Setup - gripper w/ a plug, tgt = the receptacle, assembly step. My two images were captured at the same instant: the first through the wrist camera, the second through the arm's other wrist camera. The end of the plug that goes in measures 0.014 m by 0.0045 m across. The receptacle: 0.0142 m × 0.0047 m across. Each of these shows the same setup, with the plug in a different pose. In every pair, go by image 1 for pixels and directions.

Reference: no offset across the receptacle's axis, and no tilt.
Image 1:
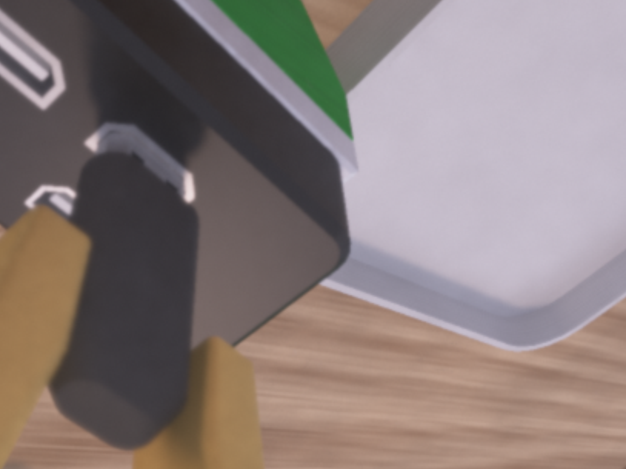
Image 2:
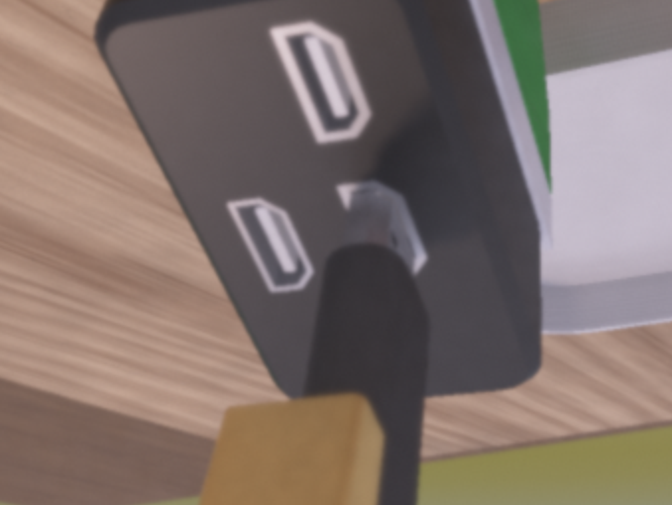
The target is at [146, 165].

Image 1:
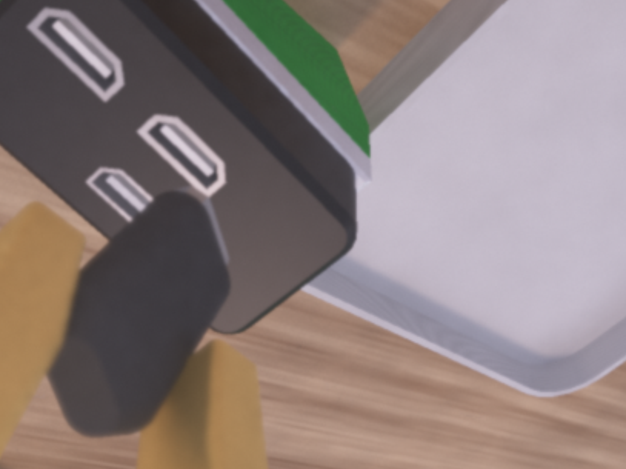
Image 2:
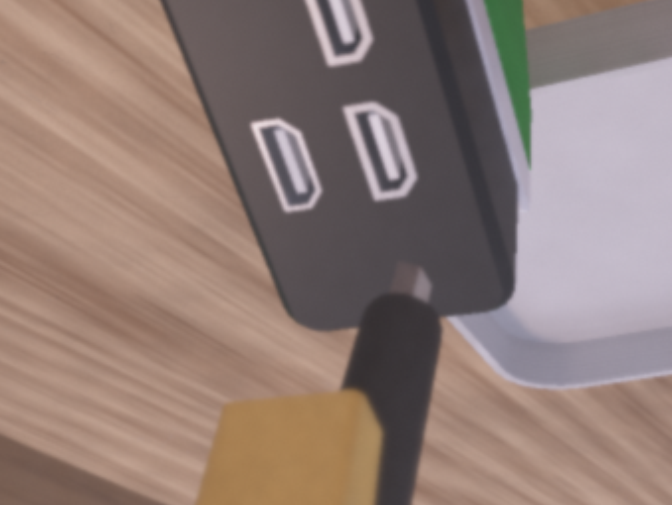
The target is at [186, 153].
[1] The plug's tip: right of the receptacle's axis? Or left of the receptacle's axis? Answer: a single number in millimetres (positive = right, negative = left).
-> 6.1
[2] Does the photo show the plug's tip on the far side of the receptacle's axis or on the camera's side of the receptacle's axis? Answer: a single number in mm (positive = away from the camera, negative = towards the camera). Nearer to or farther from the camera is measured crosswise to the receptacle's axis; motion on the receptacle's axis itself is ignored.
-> -2.3
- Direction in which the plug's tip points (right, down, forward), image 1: [0.15, -0.41, 0.90]

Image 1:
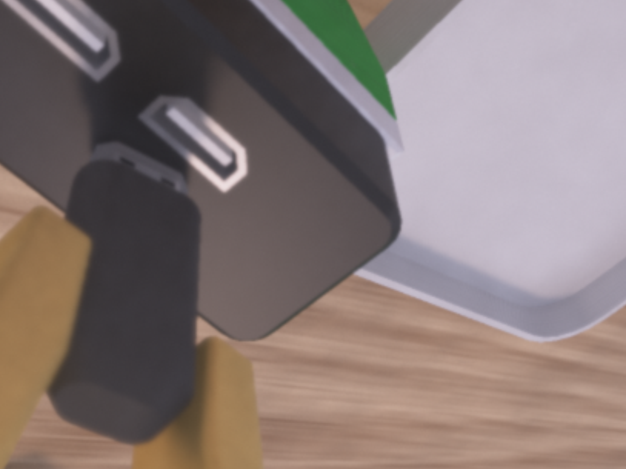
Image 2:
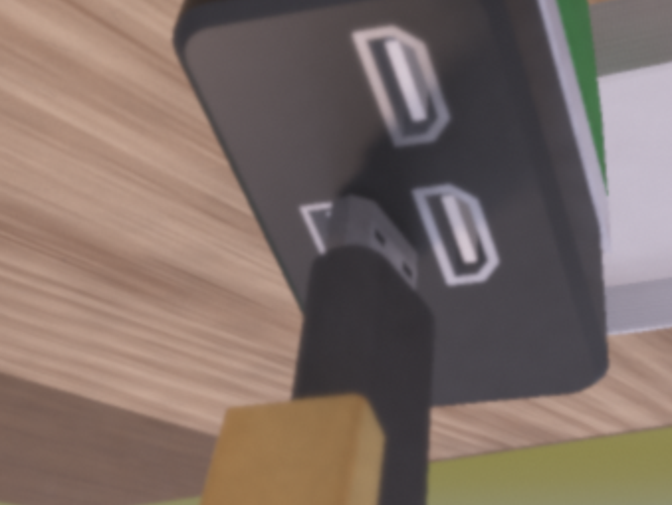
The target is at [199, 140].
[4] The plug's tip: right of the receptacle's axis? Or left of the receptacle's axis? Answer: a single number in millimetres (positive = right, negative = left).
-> -7.3
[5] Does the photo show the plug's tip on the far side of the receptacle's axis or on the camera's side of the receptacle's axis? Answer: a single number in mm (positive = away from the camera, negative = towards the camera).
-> 5.7
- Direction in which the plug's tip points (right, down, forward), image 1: [-0.07, -0.63, 0.77]
